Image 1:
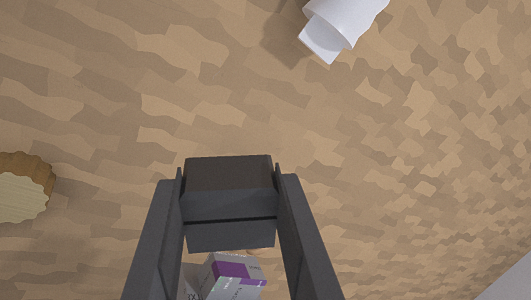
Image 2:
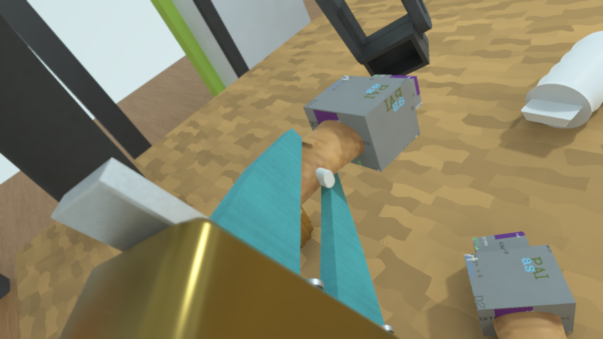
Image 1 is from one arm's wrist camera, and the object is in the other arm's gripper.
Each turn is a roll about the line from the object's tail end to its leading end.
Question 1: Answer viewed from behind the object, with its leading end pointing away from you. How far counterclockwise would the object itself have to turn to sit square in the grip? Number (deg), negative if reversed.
+6
